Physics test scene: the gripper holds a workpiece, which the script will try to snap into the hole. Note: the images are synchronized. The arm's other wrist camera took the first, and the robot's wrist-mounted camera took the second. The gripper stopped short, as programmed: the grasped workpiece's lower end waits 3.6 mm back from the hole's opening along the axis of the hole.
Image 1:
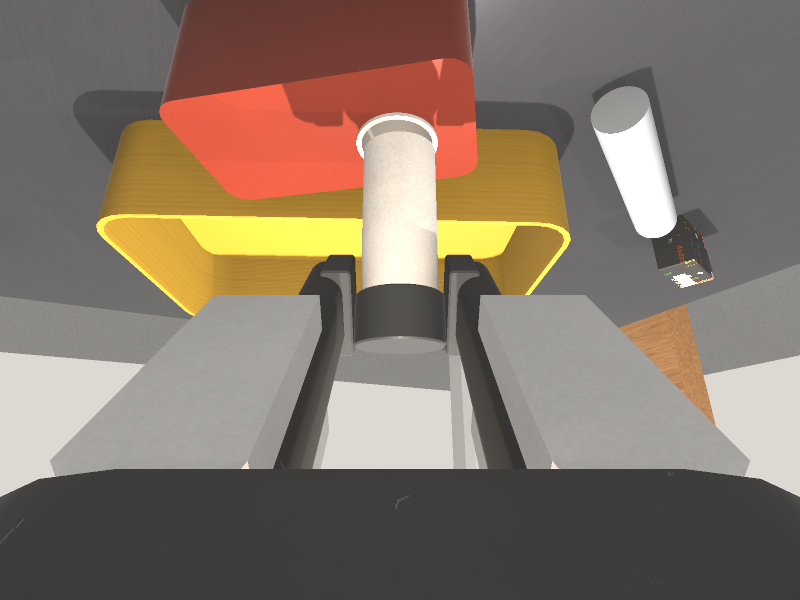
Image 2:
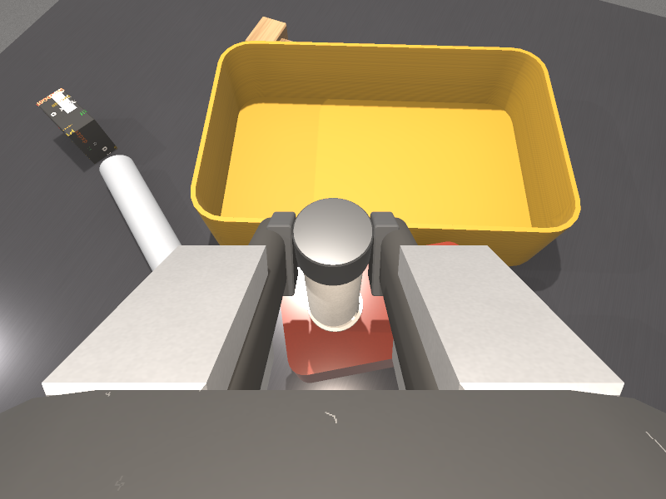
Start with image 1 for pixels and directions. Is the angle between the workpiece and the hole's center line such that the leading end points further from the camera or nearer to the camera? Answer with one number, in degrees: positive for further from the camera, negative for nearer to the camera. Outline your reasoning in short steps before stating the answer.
Leading end at (399, 153)
50 mm back along its center line: (399, 307)
If it were straight, that would be at (399, 301)
The difference has a component of 6.7 px further from the camera
At about 1.29 px/mm, that's 6.7 / 1.29 = 5.2 mm
Its tail end leans asin(5.2 / 50) = 6° that way, so its leading end points nearer to the camera
Answer: -6

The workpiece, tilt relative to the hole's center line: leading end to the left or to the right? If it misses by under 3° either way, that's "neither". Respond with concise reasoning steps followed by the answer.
Leading end at (399, 153)
50 mm back along its center line: (399, 307)
If it were straight, that would be at (399, 301)
The difference has a component of 0.6 px to the right
At about 3.58 px/mm, that's 0.6 / 3.58 = 0.2 mm
Its tail end leans asin(0.2 / 50) = 0° that way
Answer: neither

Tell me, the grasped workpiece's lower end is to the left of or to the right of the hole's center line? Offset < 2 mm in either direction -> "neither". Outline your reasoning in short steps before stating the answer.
Leading end at (399, 153), hole at (397, 145)
Gap along the axis ≈ 3.6 mm
Pushed straight in, it lands at (399, 144)
Its miss has a component of 2.2 px to the right
Scale that way ≈ 3.15 px/mm
Offset = 2.2 / 3.15 = 0.7 mm
Answer: neither
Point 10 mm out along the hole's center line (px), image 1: (397, 171)
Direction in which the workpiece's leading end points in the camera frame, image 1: [0.00, -0.96, 0.27]
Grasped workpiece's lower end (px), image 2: (333, 302)
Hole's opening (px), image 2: (335, 303)
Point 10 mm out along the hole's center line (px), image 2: (335, 297)
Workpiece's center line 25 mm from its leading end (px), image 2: (333, 279)
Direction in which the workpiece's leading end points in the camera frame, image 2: [0.00, 0.49, 0.87]
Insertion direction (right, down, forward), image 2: [0.00, 0.40, 0.92]
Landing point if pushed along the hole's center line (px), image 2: (333, 304)

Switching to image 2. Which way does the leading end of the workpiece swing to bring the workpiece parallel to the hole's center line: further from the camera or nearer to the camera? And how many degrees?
6° further

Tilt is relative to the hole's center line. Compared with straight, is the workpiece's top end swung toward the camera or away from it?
The top end is swung away from the camera.
